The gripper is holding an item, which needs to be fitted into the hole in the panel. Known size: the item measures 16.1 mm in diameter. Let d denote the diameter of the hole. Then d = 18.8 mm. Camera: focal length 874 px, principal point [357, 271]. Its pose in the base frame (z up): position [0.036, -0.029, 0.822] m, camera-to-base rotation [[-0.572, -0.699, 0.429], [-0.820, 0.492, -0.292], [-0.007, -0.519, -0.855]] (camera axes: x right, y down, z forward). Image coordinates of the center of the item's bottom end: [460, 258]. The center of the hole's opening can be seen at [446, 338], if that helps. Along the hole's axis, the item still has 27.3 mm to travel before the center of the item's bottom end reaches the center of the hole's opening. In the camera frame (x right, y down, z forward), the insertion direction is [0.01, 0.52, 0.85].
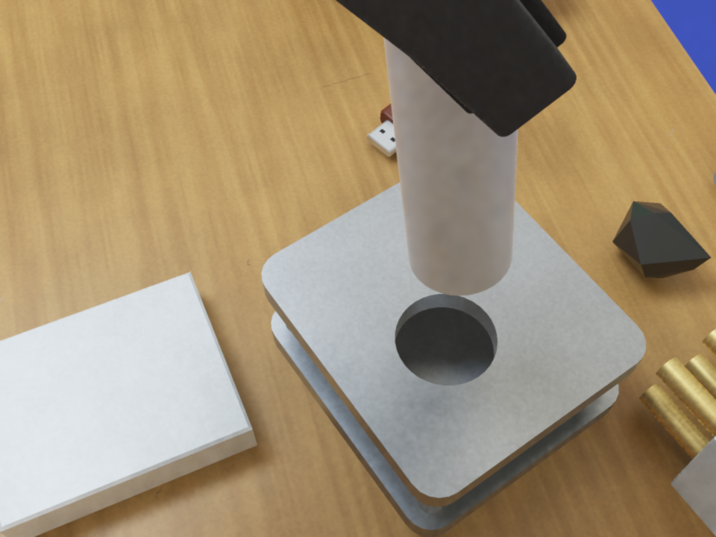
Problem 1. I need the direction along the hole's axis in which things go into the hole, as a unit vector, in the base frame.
[0.00, 0.00, -1.00]

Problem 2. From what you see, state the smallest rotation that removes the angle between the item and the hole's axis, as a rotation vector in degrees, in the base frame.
[2, -8, 0]

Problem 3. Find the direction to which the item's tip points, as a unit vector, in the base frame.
[-0.14, -0.04, -0.99]

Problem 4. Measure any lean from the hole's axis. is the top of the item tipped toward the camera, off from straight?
no

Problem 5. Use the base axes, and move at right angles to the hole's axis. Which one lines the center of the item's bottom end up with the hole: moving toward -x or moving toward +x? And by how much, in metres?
0.000 m

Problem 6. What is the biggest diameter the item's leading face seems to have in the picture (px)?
86

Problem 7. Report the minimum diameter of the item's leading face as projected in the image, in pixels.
68

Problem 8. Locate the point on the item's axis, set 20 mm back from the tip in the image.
[457, 170]

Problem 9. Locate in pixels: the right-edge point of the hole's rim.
[497, 347]

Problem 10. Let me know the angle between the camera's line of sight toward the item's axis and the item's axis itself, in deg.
37.2

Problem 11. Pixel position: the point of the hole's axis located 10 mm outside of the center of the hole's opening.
[450, 312]

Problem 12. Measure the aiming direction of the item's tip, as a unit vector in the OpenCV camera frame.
[0.11, 0.59, 0.80]

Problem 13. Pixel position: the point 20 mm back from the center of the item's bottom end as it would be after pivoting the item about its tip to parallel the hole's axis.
[473, 180]

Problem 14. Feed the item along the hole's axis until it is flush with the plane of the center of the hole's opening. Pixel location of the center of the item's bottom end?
[446, 337]

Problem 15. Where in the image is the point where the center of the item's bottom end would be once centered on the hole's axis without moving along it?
[459, 258]

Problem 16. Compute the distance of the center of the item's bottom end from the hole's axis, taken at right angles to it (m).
0.000
